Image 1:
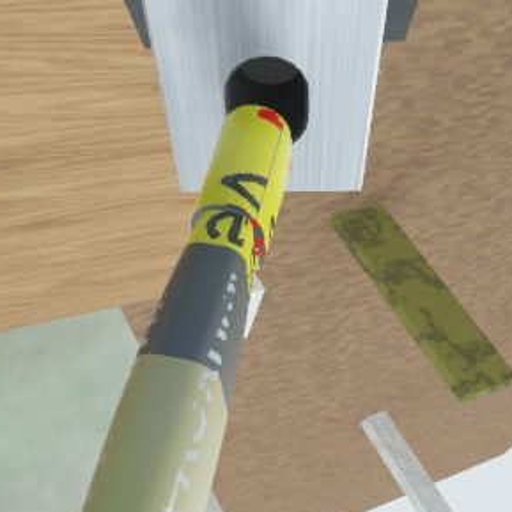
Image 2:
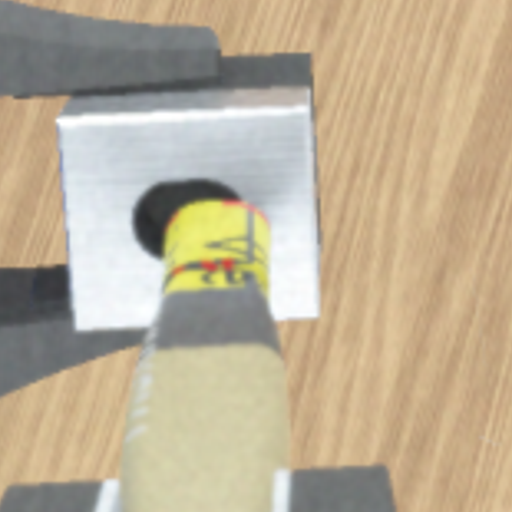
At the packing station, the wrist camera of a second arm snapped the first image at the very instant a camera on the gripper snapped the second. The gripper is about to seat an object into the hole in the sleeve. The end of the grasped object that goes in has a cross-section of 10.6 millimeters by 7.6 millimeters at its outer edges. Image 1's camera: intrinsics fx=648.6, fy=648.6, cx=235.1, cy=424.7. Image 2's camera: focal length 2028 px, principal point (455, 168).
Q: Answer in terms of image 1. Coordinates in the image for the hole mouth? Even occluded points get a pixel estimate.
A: (266, 107)

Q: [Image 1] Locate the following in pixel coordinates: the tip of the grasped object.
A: (258, 143)

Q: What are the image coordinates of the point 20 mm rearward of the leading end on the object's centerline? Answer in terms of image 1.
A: (212, 294)

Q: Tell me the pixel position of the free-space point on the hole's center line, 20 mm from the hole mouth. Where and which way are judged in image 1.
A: (258, 259)

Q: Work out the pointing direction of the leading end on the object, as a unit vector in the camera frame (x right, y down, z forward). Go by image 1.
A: [0.24, -0.90, 0.36]

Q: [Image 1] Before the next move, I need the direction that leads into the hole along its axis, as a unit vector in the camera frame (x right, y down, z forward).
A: [0.06, -0.91, 0.40]

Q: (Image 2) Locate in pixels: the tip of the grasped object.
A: (219, 233)

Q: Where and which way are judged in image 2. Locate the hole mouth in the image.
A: (189, 221)

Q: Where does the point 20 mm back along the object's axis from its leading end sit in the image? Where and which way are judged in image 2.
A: (214, 327)

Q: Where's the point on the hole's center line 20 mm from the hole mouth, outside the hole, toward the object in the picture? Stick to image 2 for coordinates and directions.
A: (174, 277)

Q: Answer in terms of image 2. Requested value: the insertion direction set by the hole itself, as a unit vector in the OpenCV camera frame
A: [-0.06, -0.23, 0.97]

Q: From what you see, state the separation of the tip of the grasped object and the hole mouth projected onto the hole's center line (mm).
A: 1.9

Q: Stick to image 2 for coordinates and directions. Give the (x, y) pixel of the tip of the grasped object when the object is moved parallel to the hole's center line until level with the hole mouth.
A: (220, 229)

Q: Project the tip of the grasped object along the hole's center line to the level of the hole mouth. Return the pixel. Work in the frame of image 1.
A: (259, 130)

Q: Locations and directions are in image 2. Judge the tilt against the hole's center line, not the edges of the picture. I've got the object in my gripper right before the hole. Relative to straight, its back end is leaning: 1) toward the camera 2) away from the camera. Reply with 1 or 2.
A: 2

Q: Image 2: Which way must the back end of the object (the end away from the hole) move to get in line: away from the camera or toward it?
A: Toward it

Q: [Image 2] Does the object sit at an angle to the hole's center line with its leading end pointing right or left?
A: left

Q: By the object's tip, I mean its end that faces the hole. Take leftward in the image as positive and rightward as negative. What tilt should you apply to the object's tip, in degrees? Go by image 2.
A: -4°

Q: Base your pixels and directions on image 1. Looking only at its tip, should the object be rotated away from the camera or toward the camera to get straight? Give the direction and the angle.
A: Away from the camera, 2°

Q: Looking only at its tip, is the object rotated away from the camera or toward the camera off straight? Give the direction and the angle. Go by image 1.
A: Toward the camera, 2°
